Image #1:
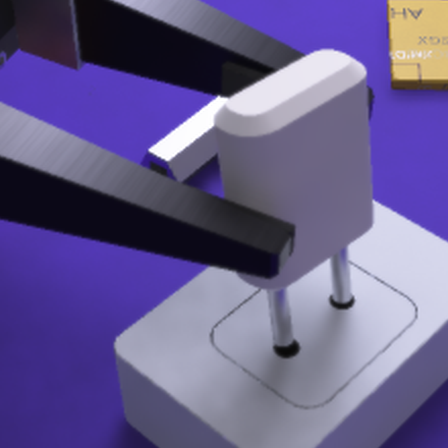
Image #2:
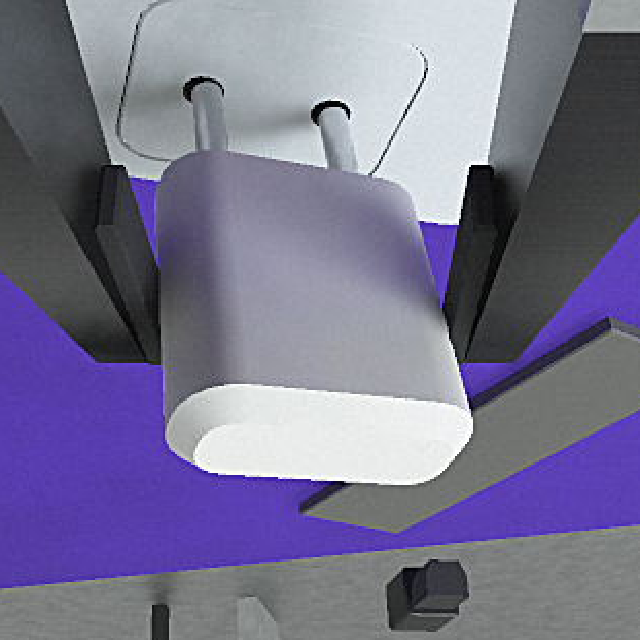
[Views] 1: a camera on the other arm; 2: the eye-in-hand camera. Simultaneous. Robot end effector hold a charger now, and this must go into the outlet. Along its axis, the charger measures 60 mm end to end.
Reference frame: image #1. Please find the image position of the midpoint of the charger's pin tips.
(313, 319)
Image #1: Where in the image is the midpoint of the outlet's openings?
(314, 323)
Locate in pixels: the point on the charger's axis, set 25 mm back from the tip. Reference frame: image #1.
(304, 229)
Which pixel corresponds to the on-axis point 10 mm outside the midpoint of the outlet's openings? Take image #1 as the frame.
(315, 293)
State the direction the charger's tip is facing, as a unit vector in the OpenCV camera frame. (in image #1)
[0.10, 0.80, 0.59]
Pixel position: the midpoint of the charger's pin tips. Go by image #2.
(270, 104)
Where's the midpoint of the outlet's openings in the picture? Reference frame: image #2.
(268, 103)
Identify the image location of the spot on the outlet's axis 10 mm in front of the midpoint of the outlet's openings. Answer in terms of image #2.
(269, 156)
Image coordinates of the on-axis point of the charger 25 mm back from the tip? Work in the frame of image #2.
(290, 227)
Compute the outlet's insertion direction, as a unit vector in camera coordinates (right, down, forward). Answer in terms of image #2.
[-0.06, -0.85, 0.52]
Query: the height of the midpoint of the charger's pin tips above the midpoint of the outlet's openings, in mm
0.7
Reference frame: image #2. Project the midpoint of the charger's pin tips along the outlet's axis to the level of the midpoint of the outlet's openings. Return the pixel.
(270, 101)
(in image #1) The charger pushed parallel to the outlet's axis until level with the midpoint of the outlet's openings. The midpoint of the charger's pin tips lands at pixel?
(313, 321)
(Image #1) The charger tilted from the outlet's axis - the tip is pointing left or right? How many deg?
6° right
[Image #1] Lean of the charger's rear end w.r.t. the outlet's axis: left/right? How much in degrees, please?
6° left
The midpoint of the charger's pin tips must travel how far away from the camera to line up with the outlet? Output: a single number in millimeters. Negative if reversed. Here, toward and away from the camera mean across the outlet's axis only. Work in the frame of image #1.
-0.6
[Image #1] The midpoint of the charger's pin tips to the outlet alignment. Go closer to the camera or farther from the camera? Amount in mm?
0.6 mm closer
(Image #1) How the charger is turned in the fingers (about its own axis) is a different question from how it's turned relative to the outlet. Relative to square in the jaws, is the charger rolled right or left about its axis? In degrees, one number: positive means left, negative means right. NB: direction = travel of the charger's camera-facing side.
20
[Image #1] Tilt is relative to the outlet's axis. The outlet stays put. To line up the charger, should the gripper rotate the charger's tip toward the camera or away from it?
Rotate the tip 8° away from the camera.
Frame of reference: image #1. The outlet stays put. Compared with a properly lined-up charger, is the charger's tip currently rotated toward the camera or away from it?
The tip is rotated 8° toward the camera.
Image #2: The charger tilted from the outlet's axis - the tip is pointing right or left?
Left
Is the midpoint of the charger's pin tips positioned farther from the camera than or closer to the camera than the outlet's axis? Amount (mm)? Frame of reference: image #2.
0.5 mm closer
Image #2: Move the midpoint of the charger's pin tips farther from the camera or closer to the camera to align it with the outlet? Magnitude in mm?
0.5 mm farther
